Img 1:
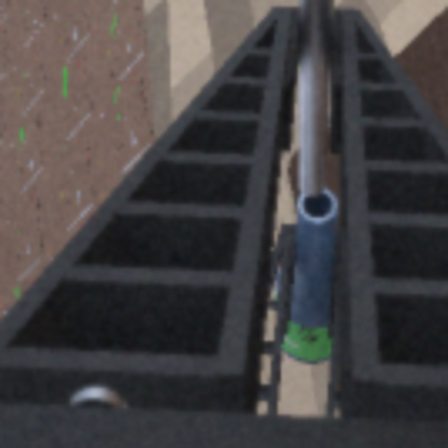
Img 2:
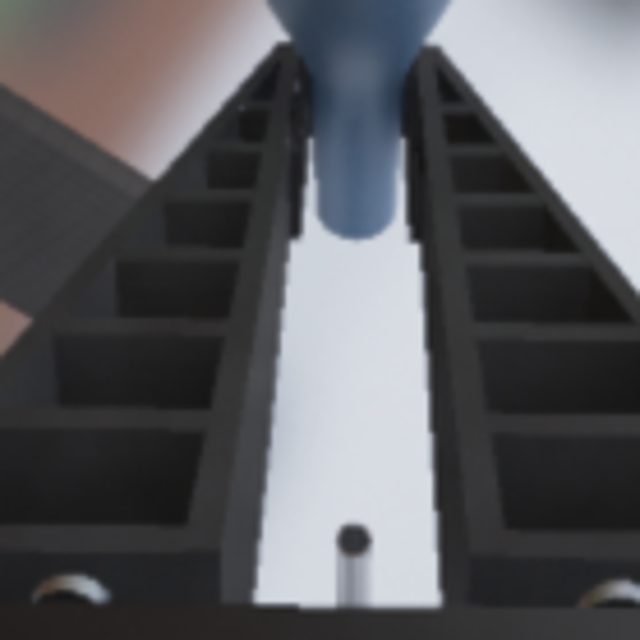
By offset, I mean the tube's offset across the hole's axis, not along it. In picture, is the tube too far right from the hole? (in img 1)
No

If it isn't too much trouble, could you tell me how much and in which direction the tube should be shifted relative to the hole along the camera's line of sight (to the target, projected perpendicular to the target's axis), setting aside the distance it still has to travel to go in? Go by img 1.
30 mm away from the camera

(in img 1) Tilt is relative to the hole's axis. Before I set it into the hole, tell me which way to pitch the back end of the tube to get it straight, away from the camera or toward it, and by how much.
Away from the camera by 2°

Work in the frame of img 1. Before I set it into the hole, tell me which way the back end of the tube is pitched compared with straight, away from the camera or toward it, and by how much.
Toward the camera by 2°

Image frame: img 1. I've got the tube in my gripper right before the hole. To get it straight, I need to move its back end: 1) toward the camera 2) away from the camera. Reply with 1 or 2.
2
